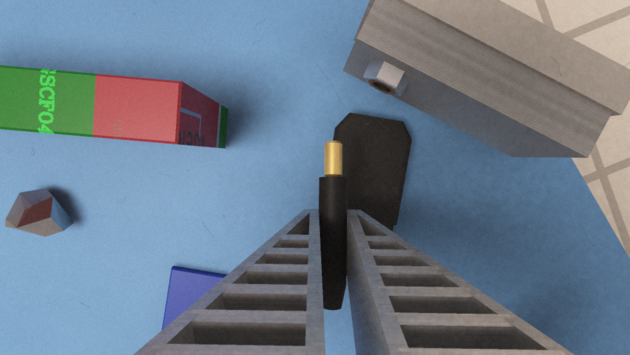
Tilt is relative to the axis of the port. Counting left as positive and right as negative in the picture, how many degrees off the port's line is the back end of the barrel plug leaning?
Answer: -25.8°

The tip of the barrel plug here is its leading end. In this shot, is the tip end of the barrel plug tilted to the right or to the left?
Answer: It's tilted to the left.

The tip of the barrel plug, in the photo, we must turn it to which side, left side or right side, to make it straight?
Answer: right

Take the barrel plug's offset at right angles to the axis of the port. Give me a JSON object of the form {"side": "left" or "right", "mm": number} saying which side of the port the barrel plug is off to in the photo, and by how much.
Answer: {"side": "left", "mm": 6}

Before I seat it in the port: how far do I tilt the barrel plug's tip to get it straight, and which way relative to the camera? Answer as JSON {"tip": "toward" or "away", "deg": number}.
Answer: {"tip": "toward", "deg": 7.1}

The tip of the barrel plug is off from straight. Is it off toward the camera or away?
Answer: away
